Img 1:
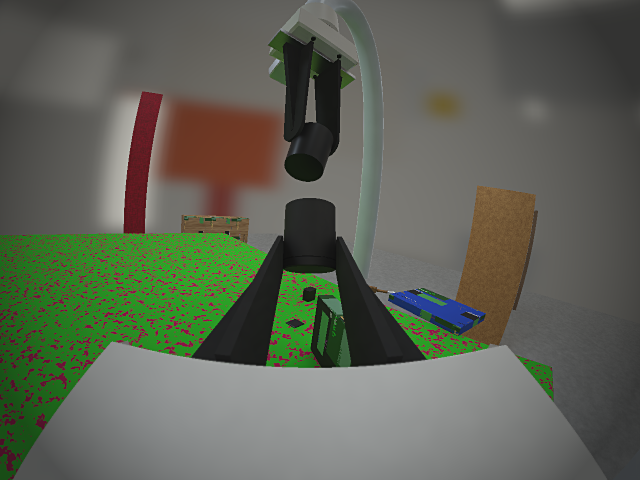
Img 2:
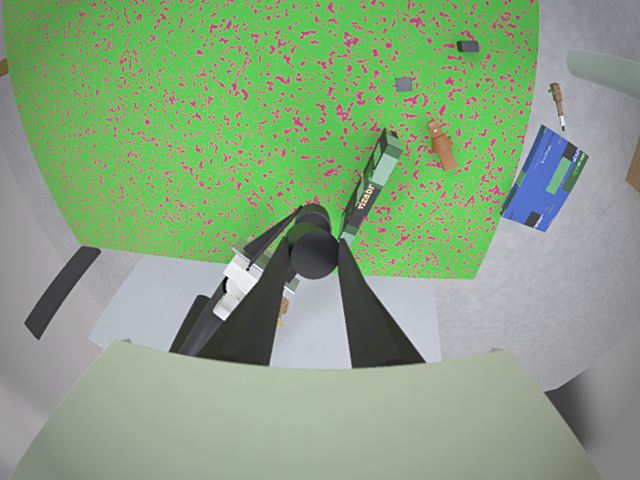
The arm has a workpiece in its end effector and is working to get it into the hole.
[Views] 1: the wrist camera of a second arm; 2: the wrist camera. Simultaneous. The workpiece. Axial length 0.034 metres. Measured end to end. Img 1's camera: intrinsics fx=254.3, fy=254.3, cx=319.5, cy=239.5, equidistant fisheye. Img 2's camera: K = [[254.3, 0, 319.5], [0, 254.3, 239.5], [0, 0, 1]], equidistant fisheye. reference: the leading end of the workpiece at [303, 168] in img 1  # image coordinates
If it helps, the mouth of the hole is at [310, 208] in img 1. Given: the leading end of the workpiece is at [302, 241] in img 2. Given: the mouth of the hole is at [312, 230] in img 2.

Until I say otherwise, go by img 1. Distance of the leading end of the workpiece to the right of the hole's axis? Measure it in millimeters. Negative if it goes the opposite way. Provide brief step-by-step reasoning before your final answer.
Leading end at [303, 168], hole at [310, 208]
Gap along the axis ≈ 28.6 mm
Pushed straight in, it lands at [302, 206]
Its miss has a component of 8.0 px left
Scale that way ≈ 1.53 px/mm
Offset = 8.0 / 1.53 = 5.2 mm
Final answer: -5.2
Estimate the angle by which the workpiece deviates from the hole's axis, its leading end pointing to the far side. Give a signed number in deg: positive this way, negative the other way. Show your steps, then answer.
Leading end at [303, 168]
30 mm back along its center line: [312, 141]
If it were straight, that would be at [304, 134]
The difference has a component of 5.2 px to the far side
At about 0.8 px/mm, that's 5.2 / 0.8 = 6.5 mm
Its rear end leans asin(6.5 / 30) = 13° that way, so its leading end points to the near side
Final answer: -13
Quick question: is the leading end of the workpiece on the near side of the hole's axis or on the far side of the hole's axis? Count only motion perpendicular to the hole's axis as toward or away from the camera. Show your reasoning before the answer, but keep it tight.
Img 1: leading end at [303, 168], hole at [310, 208]
Img 2: leading end at [302, 241], hole at [312, 230]
Let g be the gap along the axis, d the offset away from img 1's camera, and s the offset to the right in img 1
s ≈ -5.2 mm
In img 1 it looks 27.9 mm out along the axis: 0.92 g - 0.38 d - 0.01 s = 27.9
In img 2 it looks 7.8 mm out along the axis: 0.28 g - 0.78 d + 0.56 s = 7.8
Solving: g = 28.9 mm, d = -3.4 mm
Final answer: near side
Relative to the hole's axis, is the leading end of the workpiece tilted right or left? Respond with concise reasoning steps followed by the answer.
Leading end at [303, 168]
30 mm back along its center line: [312, 141]
If it were straight, that would be at [304, 134]
The difference has a component of 7.7 px right
At about 1.32 px/mm, that's 7.7 / 1.32 = 5.8 mm
Its rear end leans asin(5.8 / 30) = 11° that way, so its leading end points left
Final answer: left
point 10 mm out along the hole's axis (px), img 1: [310, 194]
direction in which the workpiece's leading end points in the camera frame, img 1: [-0.18, 0.86, -0.48]
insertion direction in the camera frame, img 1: [0.00, 0.96, -0.27]
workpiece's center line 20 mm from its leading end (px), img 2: [310, 249]
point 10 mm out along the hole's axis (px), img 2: [312, 234]
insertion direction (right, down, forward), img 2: [-0.01, -0.31, 0.95]
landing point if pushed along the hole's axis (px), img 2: [304, 230]
